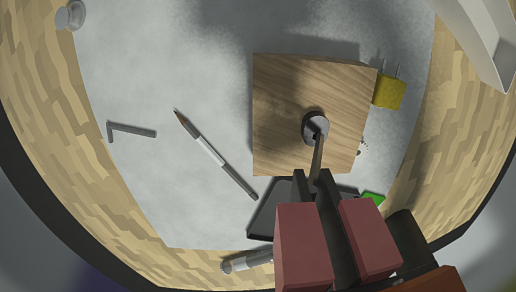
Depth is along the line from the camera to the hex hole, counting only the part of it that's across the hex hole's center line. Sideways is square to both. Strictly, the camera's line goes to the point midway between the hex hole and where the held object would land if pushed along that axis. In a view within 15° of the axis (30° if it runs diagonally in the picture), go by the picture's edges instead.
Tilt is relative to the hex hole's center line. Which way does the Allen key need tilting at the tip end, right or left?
Left
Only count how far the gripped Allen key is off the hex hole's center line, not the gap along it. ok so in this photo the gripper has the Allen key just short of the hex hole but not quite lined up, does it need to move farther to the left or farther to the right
farther to the left
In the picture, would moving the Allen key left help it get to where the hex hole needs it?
Yes
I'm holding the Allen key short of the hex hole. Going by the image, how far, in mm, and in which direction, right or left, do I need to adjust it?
2.9 mm, left
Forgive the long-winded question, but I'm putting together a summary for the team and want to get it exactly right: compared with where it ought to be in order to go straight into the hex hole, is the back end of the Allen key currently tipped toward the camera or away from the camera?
Toward
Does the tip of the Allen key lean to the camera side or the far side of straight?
It leans to the far side, by 12°.
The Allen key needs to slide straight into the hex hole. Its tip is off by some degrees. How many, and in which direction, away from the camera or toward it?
12 degrees, away from the camera.
